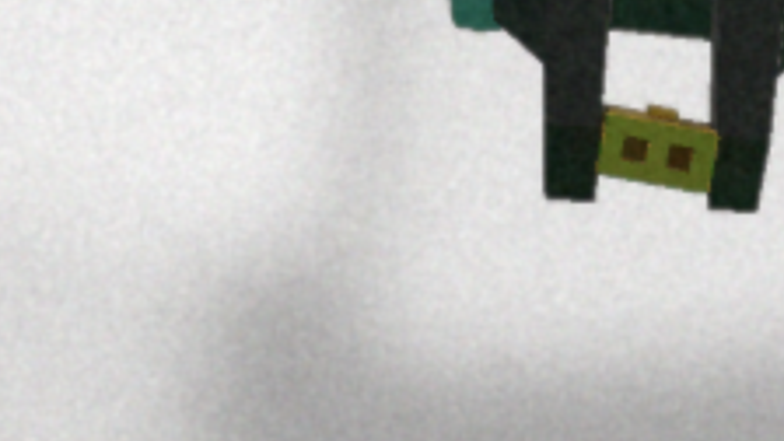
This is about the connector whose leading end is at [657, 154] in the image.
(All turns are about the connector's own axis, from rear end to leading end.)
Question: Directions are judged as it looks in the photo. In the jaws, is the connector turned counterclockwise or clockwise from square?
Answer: clockwise
